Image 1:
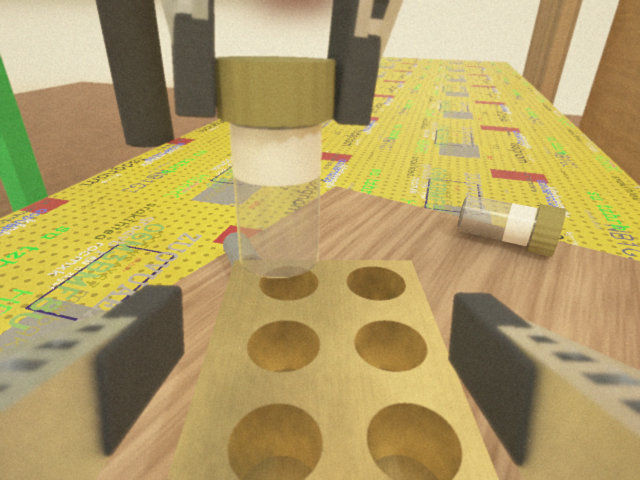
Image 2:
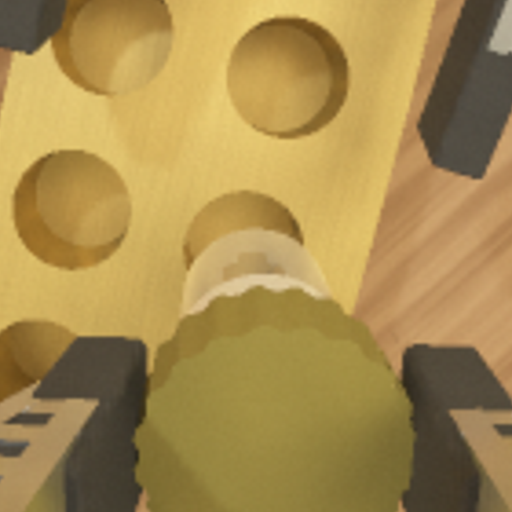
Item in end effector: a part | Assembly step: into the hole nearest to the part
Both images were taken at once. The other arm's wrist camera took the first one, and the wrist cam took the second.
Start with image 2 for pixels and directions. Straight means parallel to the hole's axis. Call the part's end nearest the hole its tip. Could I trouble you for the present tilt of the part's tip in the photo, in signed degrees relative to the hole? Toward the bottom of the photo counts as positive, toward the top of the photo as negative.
-3°
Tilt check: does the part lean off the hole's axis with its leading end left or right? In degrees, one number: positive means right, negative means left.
1
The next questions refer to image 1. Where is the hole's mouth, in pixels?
x=283, y=344
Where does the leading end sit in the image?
x=279, y=259
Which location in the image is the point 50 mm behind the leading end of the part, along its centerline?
x=275, y=100
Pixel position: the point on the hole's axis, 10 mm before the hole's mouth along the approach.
x=283, y=323
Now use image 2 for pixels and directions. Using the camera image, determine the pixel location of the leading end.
x=254, y=297
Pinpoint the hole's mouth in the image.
x=244, y=251
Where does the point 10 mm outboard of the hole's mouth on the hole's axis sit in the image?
x=246, y=260
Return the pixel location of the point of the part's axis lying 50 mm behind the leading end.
x=271, y=419
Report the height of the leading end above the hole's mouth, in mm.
36.2 mm
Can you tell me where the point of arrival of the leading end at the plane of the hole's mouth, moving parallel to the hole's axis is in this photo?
x=244, y=255
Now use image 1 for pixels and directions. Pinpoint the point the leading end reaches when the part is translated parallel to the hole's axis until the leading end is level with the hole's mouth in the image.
x=282, y=342
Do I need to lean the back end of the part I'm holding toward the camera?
Yes.
